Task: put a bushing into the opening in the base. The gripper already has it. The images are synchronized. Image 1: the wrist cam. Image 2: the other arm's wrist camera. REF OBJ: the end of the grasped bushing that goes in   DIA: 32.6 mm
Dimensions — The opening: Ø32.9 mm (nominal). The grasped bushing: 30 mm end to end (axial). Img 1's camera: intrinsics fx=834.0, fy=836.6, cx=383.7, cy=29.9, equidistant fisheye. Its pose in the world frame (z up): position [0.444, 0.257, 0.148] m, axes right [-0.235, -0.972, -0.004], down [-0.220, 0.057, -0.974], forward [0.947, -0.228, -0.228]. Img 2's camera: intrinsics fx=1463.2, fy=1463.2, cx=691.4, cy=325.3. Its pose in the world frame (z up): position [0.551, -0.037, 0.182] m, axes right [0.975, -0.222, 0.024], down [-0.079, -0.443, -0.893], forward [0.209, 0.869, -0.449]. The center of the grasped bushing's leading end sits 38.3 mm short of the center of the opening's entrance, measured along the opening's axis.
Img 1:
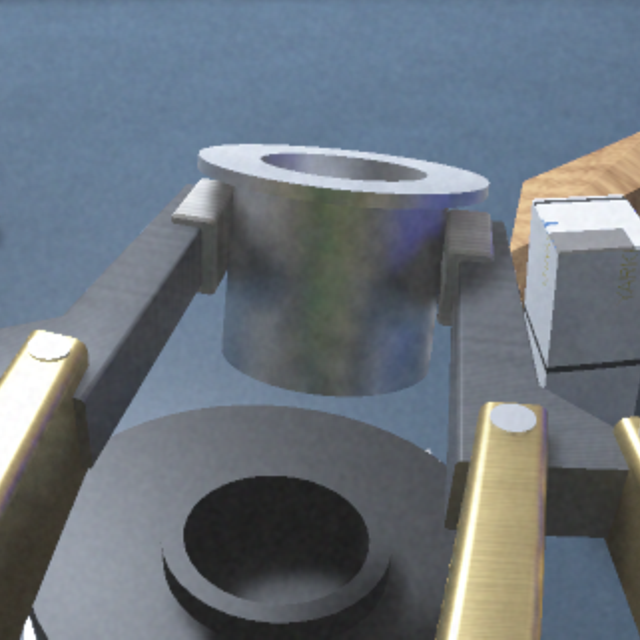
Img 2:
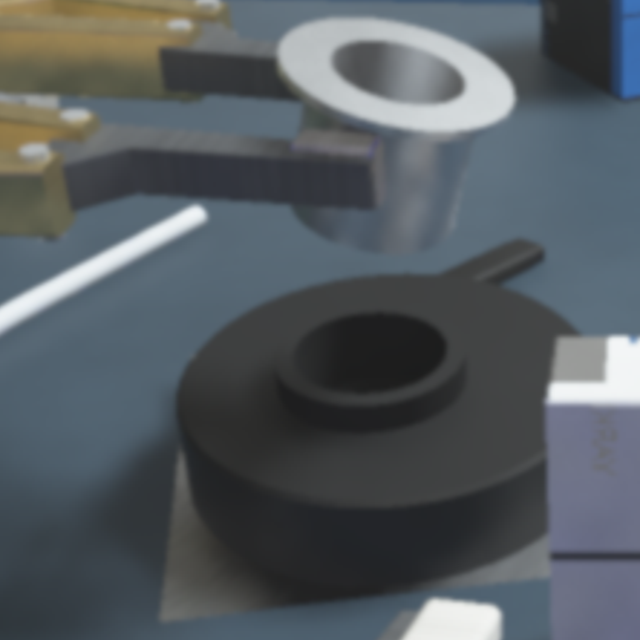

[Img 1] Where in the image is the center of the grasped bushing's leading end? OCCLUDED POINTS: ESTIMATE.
(325, 355)
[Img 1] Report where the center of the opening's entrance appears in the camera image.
(276, 535)
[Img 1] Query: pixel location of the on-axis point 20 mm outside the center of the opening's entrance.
(278, 454)
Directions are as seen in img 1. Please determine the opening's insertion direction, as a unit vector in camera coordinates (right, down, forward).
[-0.08, 0.97, 0.21]
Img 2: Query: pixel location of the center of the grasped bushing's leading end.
(372, 208)
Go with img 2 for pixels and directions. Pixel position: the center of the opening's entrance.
(370, 351)
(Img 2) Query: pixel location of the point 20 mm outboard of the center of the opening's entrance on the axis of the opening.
(364, 271)
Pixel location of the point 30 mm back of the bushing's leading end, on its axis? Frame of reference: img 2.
(398, 73)
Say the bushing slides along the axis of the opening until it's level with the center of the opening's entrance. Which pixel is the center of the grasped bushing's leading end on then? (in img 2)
(384, 369)
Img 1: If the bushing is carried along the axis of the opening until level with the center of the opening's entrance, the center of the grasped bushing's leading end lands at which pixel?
(315, 522)
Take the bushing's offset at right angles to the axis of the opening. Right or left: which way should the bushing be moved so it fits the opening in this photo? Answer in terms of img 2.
left
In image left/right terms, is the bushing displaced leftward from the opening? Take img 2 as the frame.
No
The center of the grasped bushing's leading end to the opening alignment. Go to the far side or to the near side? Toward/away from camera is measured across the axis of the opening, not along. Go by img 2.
Far side
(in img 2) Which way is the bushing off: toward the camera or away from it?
Toward the camera, 7 mm.
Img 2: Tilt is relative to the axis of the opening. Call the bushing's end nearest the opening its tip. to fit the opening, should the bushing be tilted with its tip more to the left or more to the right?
right
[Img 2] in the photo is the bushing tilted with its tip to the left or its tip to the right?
left
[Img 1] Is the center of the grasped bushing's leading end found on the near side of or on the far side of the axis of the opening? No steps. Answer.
Far side
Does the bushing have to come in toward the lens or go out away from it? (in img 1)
in
